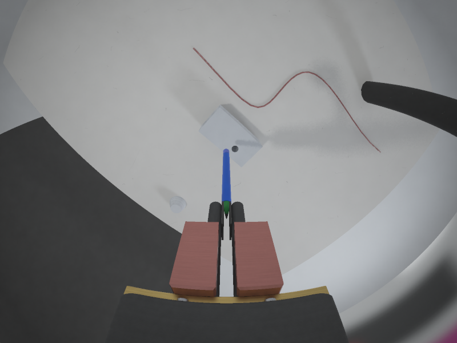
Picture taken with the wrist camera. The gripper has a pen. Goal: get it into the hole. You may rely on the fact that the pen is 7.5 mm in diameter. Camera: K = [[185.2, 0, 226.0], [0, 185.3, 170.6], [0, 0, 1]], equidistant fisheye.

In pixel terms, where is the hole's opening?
[235, 148]
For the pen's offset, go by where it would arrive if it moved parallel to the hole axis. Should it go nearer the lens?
No
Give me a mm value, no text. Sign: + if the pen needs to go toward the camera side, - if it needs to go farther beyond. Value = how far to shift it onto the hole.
-11.0
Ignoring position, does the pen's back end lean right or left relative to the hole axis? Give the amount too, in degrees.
Left, 1°
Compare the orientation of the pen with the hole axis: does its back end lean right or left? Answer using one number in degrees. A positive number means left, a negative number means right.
1
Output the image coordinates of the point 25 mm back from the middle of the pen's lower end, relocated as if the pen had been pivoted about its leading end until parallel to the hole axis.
[226, 159]
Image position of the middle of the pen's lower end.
[226, 151]
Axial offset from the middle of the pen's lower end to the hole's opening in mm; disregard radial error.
Can't tell exactly at this size: about 13 to 40 mm. A closer look would settle it.
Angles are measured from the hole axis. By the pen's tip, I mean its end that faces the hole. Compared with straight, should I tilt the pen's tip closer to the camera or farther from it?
Farther from the camera.
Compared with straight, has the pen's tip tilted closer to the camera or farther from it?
Closer to the camera.
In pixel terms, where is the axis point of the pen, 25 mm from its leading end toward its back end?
[226, 160]
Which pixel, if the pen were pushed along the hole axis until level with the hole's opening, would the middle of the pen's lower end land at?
[225, 142]
